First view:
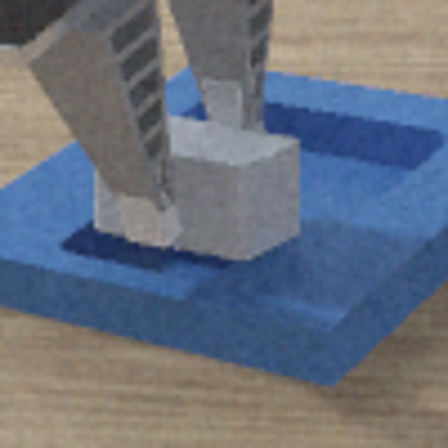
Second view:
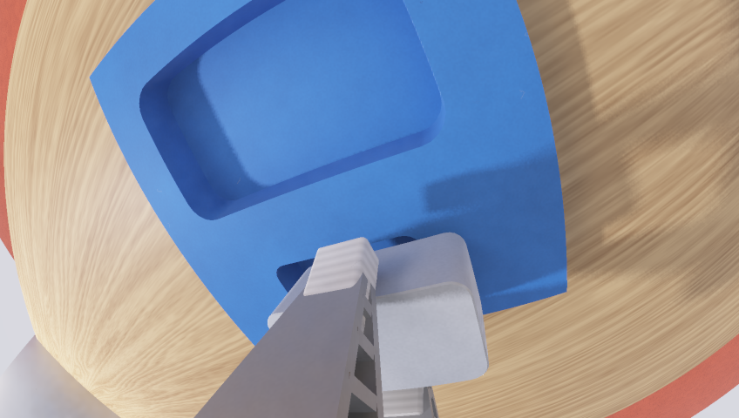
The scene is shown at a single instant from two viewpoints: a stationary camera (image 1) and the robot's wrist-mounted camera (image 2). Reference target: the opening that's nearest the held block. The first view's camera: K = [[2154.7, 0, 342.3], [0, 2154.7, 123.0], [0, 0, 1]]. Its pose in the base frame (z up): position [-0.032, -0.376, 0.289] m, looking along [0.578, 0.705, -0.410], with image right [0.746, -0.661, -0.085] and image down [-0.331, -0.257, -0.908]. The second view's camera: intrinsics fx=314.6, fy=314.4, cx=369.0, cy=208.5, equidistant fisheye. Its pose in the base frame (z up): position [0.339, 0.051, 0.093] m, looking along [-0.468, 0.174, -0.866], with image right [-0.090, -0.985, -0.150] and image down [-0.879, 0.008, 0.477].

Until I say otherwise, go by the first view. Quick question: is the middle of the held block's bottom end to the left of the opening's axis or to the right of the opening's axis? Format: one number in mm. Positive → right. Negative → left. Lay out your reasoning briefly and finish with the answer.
Leading end at (196, 230), opening at (160, 241)
Gap along the axis ≈ 5.8 mm
Pushed straight in, it lands at (199, 249)
Its miss has a component of 37.4 px right
Scale that way ≈ 3.62 px/mm
Offset = 37.4 / 3.62 = 10.3 mm
Answer: 10.3

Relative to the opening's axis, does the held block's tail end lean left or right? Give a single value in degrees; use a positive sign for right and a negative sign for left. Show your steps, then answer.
Leading end at (196, 230)
20 mm back along its center line: (196, 161)
If it were straight, that would be at (188, 165)
The difference has a component of 8.6 px right
At about 3.69 px/mm, that's 8.6 / 3.69 = 2.3 mm
Its tail end leans asin(2.3 / 20) = 7° that way, so its leading end points left
Answer: 7

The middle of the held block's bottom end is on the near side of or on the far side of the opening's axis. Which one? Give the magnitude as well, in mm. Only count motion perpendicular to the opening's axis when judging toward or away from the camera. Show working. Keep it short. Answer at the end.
The first view: leading end at (196, 230), opening at (160, 241)
The second view: leading end at (390, 293), opening at (355, 288)
Let g be the gap along the axis, d the offset away from the first view's camera, and s the offset to the right in the first view
s ≈ 10.3 mm
In the first view it looks 1.4 mm out along the axis: 0.89 g + 0.45 d = 1.4
In the second view it looks 11.0 mm across the axis (right is positive): -0.96 d + 0.28 s = 11.0
Solving: g = 5.8 mm, d = -8.5 mm
Answer: Near side, 8.5 mm

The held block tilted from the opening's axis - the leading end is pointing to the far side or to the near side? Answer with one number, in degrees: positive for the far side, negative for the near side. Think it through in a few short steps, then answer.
If it were straight, the held block would be seen about 63° from end-on
It's seen about 72° from end-on
Its tail end leans 72 - 63 = 9° to the far side, so its leading end points to the near side
Answer: -9

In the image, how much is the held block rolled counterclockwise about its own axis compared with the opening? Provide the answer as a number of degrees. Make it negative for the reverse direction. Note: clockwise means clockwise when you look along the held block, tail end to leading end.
0

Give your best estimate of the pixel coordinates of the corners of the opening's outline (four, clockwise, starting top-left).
(51, 248), (117, 202), (269, 233), (206, 283)

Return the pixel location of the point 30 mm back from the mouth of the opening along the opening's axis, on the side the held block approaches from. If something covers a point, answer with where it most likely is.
(147, 143)

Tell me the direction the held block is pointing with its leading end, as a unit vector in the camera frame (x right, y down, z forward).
[-0.01, 0.96, 0.26]

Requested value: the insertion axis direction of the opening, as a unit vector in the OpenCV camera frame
[0.09, 0.91, 0.41]

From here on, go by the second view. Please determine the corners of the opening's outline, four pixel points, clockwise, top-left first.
(270, 268), (416, 231), (443, 304), (312, 326)

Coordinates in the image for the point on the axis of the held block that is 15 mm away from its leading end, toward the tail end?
(382, 323)

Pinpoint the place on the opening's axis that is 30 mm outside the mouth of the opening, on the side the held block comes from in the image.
(335, 361)

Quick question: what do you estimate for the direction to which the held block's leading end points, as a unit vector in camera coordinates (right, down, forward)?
[0.21, -0.31, 0.92]

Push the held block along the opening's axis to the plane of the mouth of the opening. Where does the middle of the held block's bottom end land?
(392, 280)

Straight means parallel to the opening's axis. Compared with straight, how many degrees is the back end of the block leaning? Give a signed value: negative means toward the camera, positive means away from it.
-9°

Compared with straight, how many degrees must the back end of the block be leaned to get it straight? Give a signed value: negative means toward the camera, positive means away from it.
+9°

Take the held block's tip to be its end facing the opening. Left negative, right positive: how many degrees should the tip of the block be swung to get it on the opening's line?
-5°

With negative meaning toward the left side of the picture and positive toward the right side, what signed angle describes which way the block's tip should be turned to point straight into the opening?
-5°
